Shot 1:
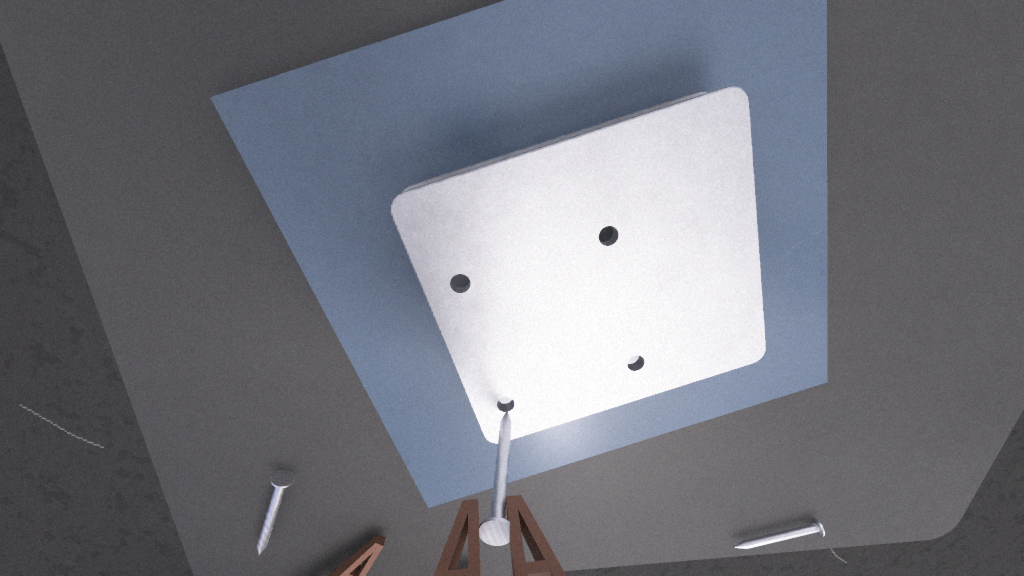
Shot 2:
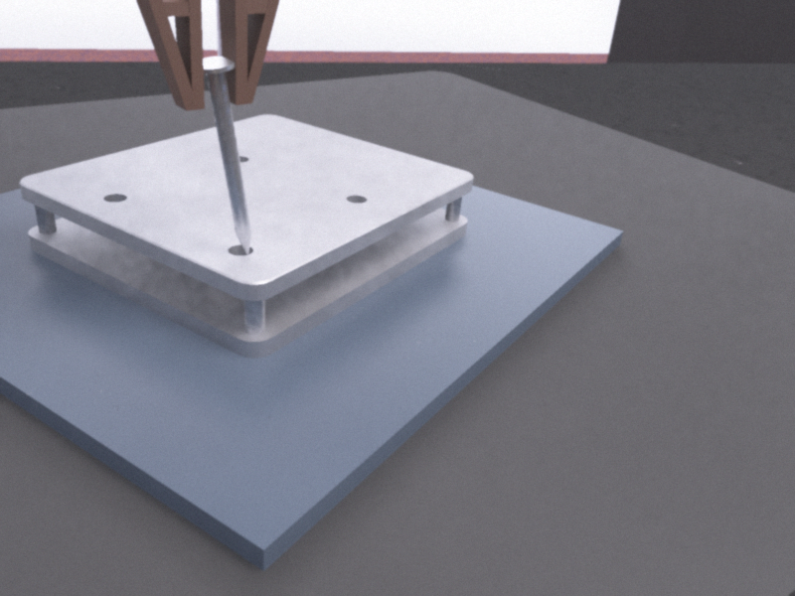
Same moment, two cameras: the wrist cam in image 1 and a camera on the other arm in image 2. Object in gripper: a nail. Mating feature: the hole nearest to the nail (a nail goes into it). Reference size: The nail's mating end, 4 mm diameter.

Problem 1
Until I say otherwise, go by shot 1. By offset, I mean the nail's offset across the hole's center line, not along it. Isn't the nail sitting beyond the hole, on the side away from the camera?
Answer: Yes

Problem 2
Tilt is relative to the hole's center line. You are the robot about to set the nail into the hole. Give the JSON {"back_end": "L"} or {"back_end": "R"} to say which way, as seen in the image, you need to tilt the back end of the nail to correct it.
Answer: {"back_end": "R"}
